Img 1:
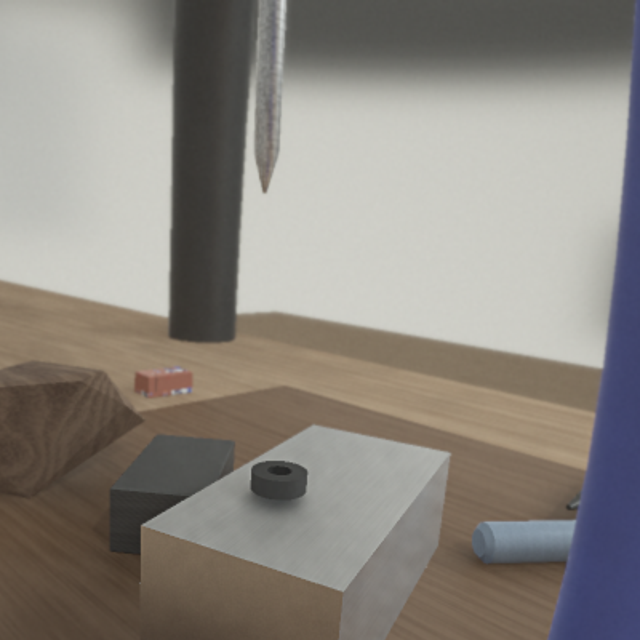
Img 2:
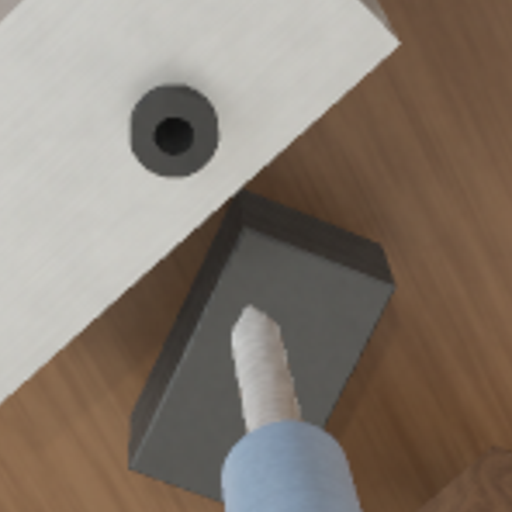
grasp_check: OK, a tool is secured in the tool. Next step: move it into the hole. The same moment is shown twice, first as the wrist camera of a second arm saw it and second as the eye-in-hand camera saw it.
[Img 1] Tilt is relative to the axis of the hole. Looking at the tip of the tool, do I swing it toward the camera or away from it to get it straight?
Toward
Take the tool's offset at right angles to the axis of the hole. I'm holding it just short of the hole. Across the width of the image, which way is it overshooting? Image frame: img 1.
To the left.
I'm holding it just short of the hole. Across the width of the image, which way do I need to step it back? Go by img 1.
To the right.
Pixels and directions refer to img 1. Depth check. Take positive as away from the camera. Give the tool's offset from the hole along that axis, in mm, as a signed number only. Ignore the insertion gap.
-3.0
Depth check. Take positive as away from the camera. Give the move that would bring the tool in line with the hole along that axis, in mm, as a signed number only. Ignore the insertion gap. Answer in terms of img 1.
+3.0
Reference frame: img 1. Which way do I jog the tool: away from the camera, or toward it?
away
